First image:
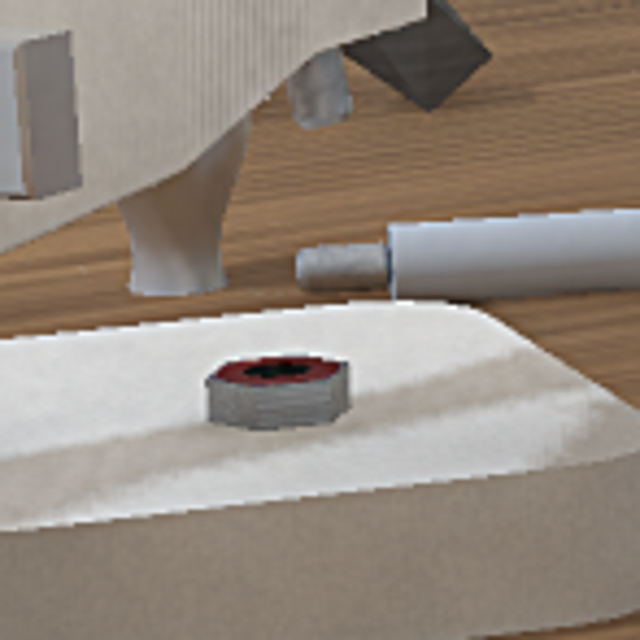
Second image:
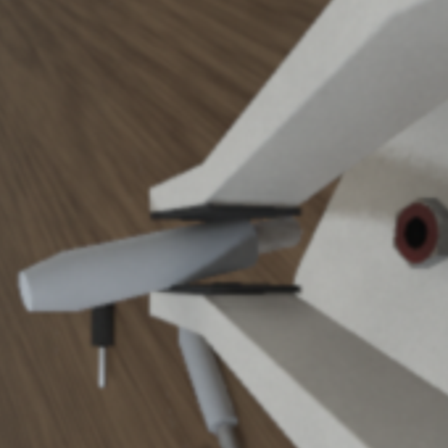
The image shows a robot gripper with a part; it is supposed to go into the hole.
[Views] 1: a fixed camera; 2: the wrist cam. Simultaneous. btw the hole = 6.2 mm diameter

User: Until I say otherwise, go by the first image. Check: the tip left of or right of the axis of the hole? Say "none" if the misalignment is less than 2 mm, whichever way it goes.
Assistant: Right

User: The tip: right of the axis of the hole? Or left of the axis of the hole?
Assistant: Right

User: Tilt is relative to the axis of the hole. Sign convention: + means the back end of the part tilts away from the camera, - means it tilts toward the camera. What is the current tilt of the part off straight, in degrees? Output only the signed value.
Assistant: +7

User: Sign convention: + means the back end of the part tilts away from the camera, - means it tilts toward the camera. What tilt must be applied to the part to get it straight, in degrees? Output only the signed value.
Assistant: -7

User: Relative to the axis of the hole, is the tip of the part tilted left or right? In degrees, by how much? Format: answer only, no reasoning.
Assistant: Right, 9 degrees

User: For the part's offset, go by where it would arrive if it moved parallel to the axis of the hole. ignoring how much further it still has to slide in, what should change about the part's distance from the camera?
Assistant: make it closer

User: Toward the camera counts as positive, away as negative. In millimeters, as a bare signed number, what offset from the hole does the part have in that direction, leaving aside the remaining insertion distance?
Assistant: -6.5
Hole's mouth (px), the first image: (277, 370)
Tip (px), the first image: (326, 124)
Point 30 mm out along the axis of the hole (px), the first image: (258, 36)
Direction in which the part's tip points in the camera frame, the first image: [0.22, 0.97, 0.09]
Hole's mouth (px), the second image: (415, 233)
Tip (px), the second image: (294, 229)
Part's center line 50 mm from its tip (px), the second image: (28, 290)
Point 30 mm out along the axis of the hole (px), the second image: (278, 229)
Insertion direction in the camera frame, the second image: [0.90, 0.00, 0.44]
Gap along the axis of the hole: 2.08 cm
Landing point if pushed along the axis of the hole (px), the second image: (383, 232)
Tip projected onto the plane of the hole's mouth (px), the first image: (338, 351)
